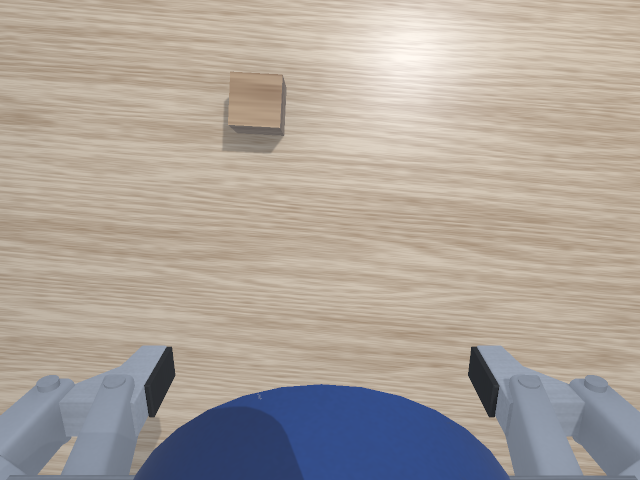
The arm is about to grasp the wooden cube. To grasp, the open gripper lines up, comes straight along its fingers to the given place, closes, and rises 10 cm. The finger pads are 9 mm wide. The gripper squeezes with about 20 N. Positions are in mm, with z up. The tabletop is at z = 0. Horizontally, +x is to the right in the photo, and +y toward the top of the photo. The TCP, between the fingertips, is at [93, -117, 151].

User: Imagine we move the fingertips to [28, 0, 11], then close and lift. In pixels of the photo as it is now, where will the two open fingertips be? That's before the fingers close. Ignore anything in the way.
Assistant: [132, 73] and [275, 73]

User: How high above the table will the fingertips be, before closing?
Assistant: 11 mm

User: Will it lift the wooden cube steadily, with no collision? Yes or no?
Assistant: No

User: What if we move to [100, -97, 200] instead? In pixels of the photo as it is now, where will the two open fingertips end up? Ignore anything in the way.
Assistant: [117, 339] and [609, 339]

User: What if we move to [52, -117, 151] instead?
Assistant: [22, 360] and [316, 360]
